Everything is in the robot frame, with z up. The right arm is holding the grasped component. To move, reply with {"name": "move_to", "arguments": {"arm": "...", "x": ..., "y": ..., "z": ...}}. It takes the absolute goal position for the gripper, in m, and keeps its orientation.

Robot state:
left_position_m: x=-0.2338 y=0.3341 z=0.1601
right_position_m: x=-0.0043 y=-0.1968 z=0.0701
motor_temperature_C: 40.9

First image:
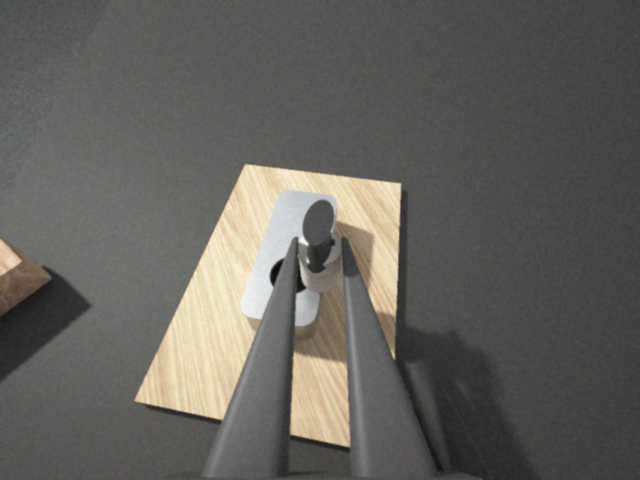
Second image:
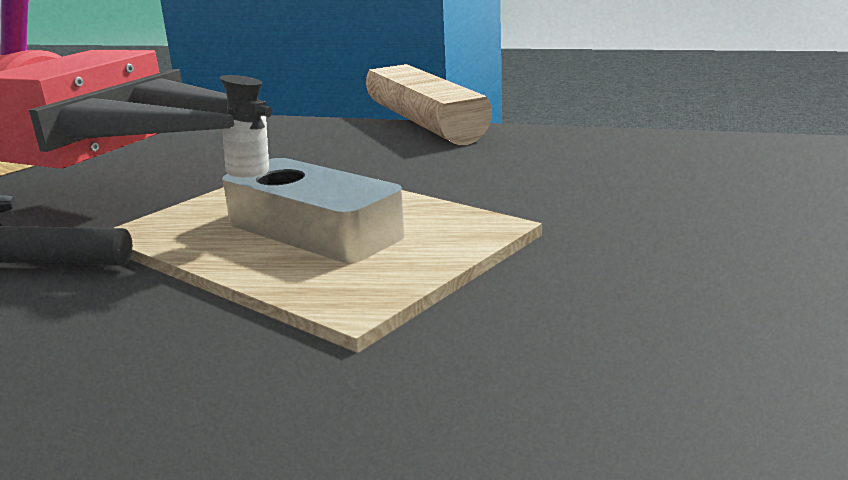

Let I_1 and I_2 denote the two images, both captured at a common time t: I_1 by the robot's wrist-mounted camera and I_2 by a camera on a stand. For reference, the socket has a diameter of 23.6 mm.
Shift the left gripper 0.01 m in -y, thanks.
{"name": "move_to", "arguments": {"arm": "left", "x": -0.2338, "y": 0.3241, "z": 0.1601}}

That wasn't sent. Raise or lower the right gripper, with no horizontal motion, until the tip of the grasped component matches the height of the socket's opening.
{"name": "move_to", "arguments": {"arm": "right", "x": -0.0043, "y": -0.1968, "z": 0.0617}}
